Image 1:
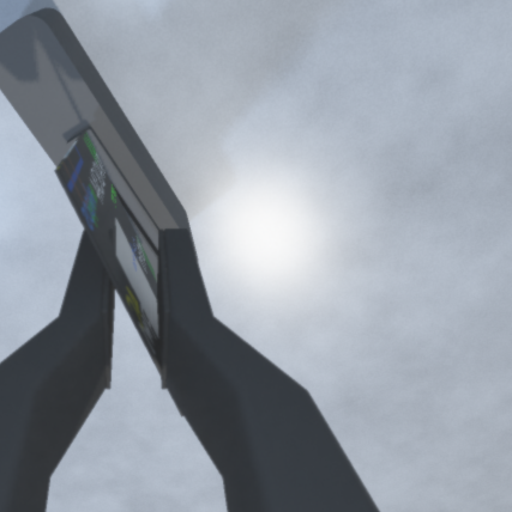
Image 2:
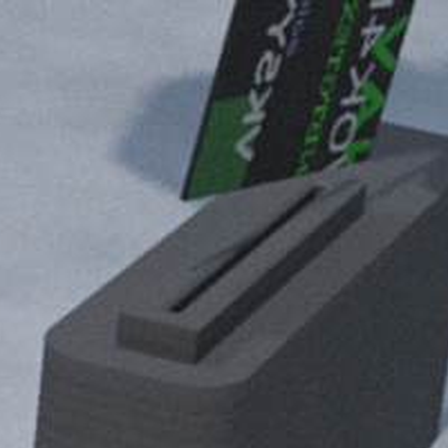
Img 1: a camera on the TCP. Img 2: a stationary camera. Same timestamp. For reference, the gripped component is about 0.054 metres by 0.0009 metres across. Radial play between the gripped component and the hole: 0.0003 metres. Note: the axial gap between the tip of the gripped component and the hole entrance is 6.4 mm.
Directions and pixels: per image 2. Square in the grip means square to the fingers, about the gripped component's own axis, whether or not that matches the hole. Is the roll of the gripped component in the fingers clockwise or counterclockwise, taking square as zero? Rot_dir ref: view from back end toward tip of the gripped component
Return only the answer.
counterclockwise

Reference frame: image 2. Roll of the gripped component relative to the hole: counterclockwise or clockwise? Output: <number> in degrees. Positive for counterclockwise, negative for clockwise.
-7

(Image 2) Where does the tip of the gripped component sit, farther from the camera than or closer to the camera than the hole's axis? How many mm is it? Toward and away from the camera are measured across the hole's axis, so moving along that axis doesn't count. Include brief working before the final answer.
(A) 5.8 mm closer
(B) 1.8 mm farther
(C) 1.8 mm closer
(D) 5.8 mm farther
Image 2: tip at (278,179), hole at (251,242)
Image 1: tip at (119,203), hole at (128,211)
Let g be the gap along the axis, d the offset away from image 2's camera, and s the offset to the right in image 2
s ≈ 2.4 mm
In image 2 it looks 8.0 mm out along the axis: 0.94 g + 0.34 d = 8.0
In image 1 it looks -2.8 mm across the axis (right is positive): -0.75 d + 0.66 s = -2.8
Solving: g = 6.4 mm, d = 5.8 mm
=> D

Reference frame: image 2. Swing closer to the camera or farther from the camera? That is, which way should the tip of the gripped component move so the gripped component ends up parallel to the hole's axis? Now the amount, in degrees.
farther, 6°

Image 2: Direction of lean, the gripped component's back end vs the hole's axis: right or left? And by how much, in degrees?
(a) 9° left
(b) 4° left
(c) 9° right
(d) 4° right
c

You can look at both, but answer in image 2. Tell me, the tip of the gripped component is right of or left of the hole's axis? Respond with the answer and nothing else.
right

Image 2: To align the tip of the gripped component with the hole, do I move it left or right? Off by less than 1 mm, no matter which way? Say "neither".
left

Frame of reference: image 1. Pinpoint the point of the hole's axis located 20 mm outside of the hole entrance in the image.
(128,235)

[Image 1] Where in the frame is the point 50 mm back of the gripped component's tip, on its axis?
(122,246)

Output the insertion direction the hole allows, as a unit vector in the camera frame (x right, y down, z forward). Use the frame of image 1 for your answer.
[0.00, -0.47, 0.88]

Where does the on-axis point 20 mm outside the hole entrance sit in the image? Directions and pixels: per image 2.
(270,84)

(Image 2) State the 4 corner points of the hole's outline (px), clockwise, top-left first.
(167,306), (314,182), (326,185), (179,309)

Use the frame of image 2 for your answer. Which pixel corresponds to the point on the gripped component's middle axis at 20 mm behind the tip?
(324,22)

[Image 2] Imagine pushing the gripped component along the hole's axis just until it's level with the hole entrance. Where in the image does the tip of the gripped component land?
(272,229)

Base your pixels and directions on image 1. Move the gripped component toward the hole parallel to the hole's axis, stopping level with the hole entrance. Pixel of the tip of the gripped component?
(120,196)

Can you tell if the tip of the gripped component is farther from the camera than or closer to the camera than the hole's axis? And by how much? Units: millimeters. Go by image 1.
closer, 5.6 mm
